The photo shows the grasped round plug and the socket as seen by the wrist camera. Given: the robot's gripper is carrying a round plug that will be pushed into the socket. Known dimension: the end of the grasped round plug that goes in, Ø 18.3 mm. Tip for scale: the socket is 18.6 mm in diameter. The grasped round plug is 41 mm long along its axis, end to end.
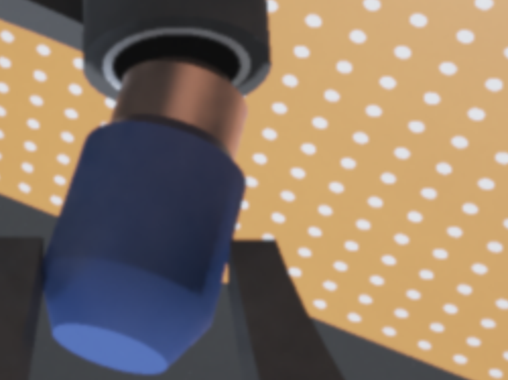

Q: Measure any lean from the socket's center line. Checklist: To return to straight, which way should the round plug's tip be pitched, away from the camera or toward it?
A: The tip should be pitched 2° toward the camera.
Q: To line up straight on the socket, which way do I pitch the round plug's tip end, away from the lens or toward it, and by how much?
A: Toward the lens, 2°
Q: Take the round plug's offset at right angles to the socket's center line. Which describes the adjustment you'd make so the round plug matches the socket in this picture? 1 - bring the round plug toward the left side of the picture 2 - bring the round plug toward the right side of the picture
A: 1
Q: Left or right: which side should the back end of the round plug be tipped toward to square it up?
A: Right
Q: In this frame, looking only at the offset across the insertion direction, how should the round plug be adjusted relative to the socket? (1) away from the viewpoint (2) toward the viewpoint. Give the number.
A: 2
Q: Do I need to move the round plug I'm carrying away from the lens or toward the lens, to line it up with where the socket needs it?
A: I need to move it toward the lens.
